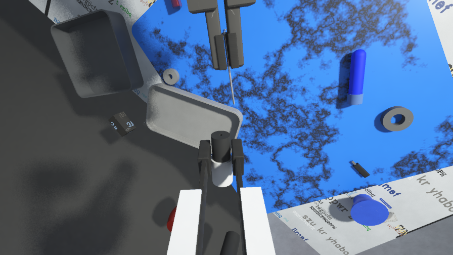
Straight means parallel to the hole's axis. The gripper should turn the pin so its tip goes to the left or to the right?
So the tip goes to the left.
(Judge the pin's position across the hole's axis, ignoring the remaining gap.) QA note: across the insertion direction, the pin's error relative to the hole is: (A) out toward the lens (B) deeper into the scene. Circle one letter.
B
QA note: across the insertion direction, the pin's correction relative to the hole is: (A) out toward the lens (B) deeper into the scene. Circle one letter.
A
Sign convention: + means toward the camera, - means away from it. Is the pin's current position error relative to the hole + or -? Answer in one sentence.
The error is -.
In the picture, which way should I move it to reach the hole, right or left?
left
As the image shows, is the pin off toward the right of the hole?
Yes
